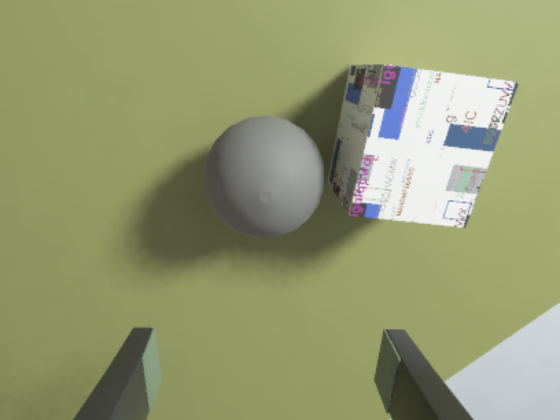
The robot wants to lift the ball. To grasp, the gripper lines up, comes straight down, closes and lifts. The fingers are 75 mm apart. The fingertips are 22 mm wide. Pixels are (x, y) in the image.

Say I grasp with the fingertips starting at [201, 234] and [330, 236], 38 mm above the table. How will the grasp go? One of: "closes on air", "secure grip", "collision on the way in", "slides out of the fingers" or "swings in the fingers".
slides out of the fingers
